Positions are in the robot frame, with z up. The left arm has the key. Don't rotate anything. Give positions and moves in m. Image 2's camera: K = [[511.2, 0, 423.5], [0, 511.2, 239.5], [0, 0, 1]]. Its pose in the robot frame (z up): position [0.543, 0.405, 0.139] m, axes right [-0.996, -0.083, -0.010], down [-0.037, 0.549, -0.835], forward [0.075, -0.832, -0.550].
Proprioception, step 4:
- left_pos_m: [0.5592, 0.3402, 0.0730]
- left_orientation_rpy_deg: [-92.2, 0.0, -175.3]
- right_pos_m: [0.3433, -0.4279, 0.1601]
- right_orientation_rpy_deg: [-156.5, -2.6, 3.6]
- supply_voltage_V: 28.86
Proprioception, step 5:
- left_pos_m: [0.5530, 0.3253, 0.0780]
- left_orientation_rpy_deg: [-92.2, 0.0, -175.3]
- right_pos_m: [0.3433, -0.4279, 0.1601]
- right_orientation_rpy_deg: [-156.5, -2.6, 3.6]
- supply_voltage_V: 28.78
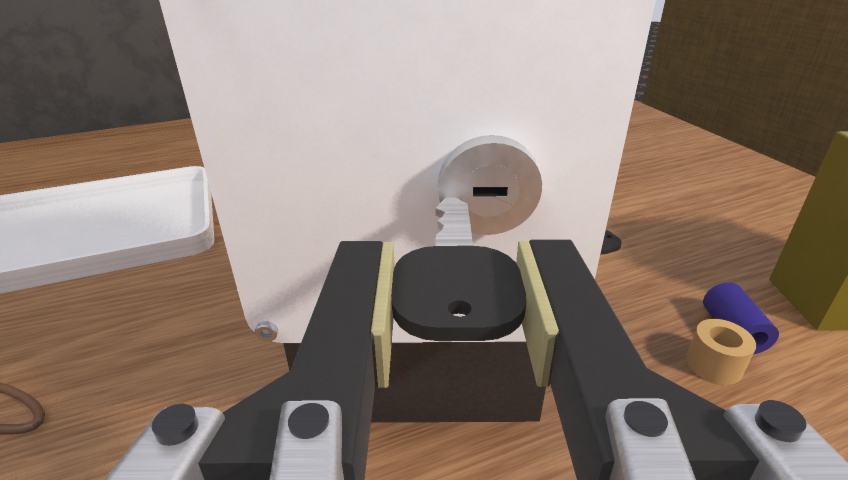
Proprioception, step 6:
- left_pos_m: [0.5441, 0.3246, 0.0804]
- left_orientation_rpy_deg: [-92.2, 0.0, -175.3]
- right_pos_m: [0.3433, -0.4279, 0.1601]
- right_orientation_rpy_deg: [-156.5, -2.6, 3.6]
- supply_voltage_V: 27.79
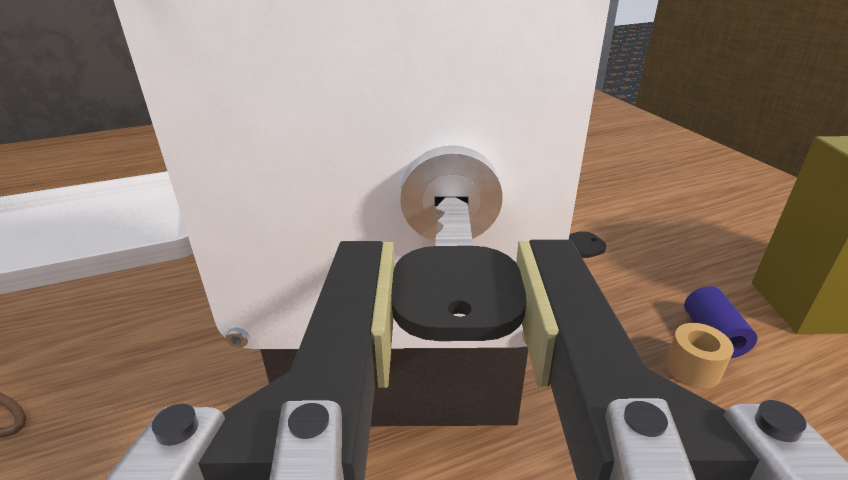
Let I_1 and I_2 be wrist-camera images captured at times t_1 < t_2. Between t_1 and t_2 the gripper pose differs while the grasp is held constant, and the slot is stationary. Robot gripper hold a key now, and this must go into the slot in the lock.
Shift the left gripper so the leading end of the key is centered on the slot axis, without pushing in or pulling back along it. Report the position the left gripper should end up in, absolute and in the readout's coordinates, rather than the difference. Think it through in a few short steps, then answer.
Now at [0.5441, 0.3246, 0.0804]
Move by [-0.0002, 0.0000, 0.0000]
x: 0.5441 - 0.0002 = 0.5439
y: 0.3246 + 0.0000 = 0.3246
z: 0.0804 + 0.0000 = 0.0804
Final answer: [0.5439, 0.3246, 0.0804]

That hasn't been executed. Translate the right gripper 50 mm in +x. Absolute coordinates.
[0.3933, -0.4279, 0.1601]

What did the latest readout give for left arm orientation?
[-92.2, 0.0, -175.3]
